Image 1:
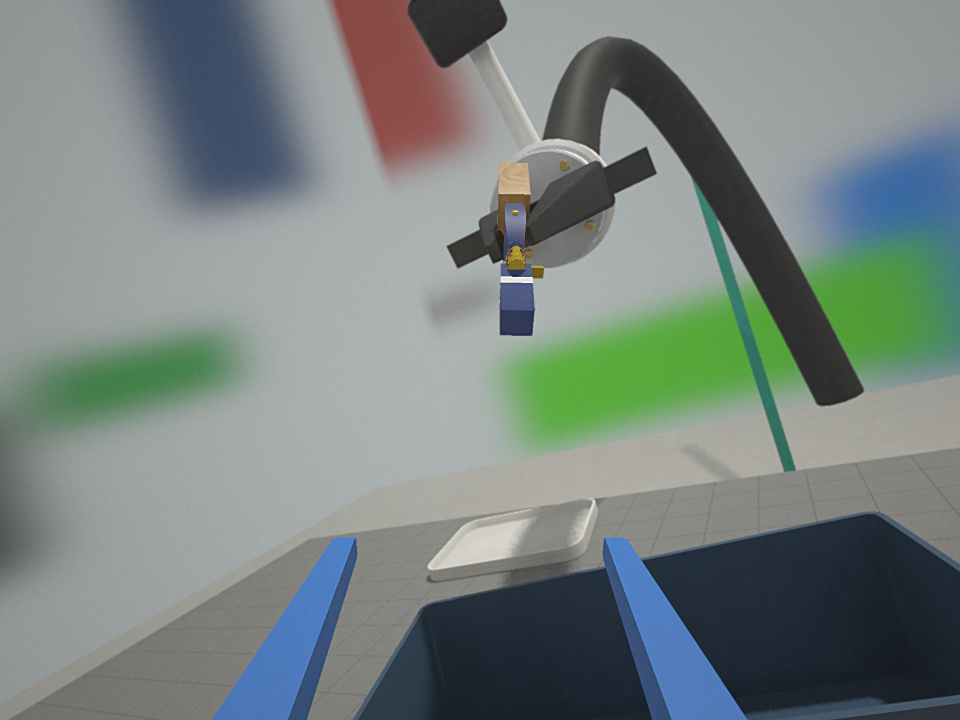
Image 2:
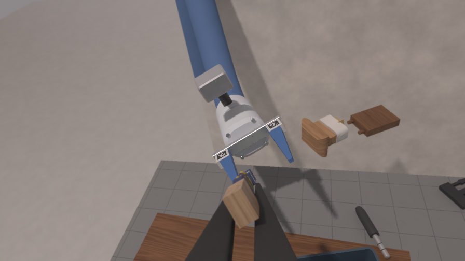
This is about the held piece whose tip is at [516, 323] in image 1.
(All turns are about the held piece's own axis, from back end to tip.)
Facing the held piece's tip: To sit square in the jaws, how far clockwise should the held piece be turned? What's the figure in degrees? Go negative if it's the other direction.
-29.7
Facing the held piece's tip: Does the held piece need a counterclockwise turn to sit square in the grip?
Yes
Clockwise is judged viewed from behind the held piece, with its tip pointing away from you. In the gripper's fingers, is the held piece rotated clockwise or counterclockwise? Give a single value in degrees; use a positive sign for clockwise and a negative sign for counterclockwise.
-29.7
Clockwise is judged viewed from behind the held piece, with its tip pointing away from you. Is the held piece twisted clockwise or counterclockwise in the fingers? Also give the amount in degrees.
29.7° counterclockwise
